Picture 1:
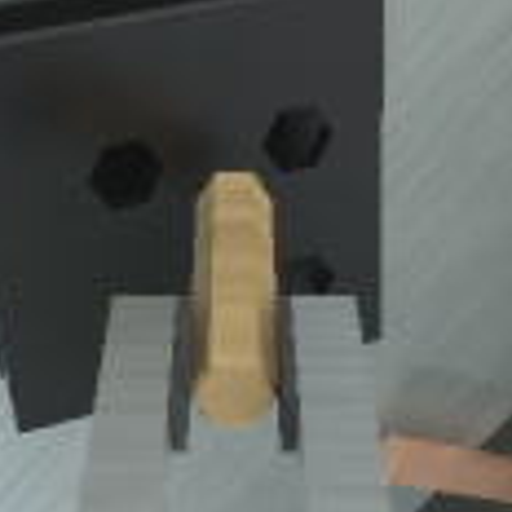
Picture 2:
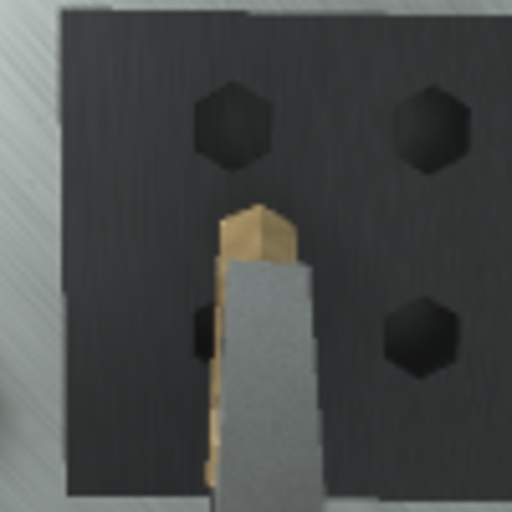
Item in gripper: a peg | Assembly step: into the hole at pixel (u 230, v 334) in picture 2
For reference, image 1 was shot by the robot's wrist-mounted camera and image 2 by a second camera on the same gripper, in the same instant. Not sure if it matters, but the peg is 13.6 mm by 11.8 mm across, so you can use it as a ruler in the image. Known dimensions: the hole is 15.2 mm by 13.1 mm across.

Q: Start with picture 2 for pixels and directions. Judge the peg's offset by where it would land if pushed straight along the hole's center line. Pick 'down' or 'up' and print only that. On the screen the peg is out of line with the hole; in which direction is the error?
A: up
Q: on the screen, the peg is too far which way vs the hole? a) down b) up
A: b
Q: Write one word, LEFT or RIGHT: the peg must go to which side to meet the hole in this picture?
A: LEFT
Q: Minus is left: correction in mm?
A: -4 mm
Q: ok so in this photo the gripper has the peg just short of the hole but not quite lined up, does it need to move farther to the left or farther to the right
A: farther to the left
